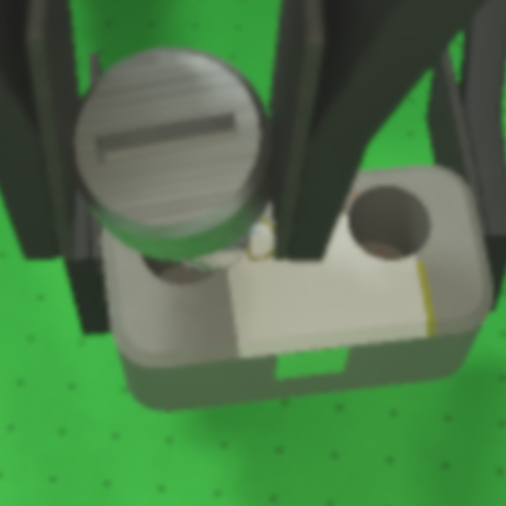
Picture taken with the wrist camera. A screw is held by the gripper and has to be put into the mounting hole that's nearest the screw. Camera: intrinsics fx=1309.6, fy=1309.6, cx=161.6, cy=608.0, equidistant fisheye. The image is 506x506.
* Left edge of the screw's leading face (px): [170, 237]
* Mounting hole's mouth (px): [182, 246]
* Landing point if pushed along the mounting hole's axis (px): [211, 244]
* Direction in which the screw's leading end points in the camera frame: [0.16, -0.02, 0.99]
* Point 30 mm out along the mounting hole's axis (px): [172, 145]
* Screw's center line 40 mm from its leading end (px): [167, 139]
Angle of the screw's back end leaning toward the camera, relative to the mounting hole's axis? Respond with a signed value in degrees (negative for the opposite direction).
9
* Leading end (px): [211, 232]
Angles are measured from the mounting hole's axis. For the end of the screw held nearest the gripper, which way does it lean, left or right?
left
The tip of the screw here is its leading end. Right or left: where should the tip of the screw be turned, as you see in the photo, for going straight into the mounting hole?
left
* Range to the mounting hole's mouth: 18.8 cm
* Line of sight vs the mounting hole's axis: 24°
